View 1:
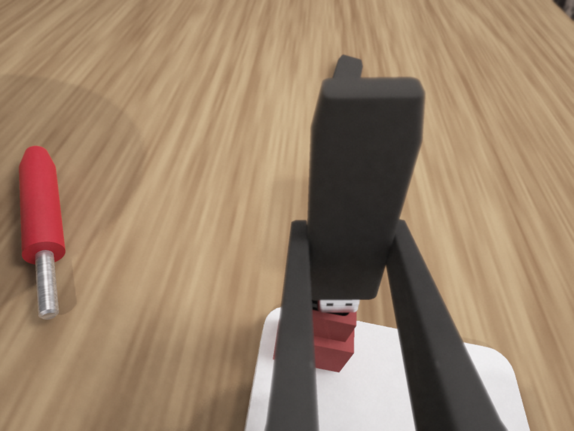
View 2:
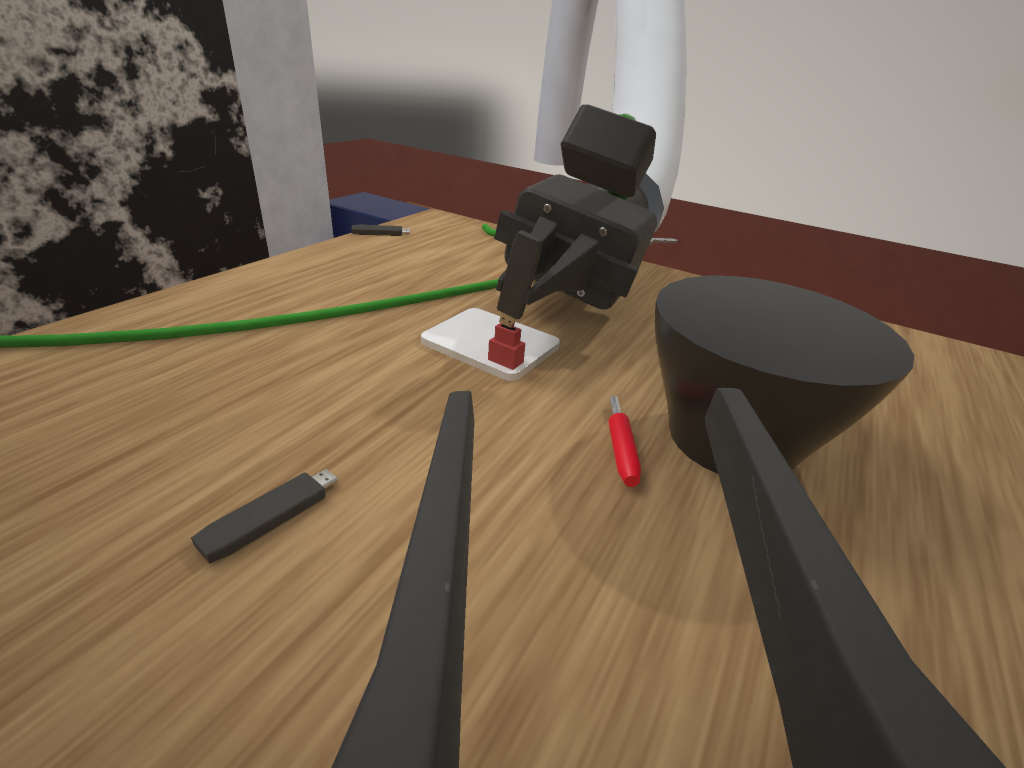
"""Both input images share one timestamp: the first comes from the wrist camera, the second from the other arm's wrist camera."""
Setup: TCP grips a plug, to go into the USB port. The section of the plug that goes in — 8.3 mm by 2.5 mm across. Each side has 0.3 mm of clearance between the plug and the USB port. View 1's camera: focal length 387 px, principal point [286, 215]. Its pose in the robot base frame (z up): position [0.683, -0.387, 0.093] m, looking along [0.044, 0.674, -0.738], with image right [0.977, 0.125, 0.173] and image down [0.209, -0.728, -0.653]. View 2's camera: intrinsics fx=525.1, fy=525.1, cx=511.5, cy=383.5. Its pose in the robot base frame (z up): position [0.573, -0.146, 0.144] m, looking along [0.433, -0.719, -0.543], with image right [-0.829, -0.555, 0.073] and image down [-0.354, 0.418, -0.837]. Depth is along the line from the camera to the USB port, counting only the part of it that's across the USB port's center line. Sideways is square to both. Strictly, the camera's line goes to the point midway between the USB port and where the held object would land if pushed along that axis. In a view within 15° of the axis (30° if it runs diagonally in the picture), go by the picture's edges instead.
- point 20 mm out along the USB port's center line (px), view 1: [359, 248]
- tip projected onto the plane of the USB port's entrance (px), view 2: [506, 326]
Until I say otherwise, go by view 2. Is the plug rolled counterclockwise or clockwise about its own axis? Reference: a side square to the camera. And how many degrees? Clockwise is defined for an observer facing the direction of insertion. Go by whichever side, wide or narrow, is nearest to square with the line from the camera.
Hard to tell from this view: somewhere between 24.0° clockwise and 5.0° counterclockwise. A closer look or another angle would help.
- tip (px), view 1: [337, 307]
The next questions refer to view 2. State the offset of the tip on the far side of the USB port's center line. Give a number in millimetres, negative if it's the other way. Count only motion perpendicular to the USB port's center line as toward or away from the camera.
1.2
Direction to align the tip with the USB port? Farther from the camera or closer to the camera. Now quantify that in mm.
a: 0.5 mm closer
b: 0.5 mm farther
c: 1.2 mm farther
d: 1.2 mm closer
d
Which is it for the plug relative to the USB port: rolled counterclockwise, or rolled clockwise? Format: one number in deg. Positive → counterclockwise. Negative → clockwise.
7.3
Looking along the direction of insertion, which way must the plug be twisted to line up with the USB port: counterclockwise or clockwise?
clockwise
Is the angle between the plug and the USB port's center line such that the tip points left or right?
left
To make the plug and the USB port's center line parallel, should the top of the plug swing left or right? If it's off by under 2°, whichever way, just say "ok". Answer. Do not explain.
left
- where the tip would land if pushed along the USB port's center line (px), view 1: [336, 309]
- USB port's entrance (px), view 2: [508, 327]
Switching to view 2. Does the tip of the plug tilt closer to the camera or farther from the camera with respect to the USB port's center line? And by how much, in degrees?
farther, 5.8°
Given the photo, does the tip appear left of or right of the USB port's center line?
left
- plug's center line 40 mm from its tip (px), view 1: [363, 146]
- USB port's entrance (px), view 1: [328, 306]
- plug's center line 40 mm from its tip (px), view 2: [525, 252]
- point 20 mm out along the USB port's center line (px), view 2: [511, 290]
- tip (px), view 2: [506, 324]
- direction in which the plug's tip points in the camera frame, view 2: [-0.23, 0.76, 0.61]
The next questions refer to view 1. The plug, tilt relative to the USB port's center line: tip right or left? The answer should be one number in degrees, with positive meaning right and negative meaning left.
10.0
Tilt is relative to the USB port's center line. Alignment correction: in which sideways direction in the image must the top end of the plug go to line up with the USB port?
Right
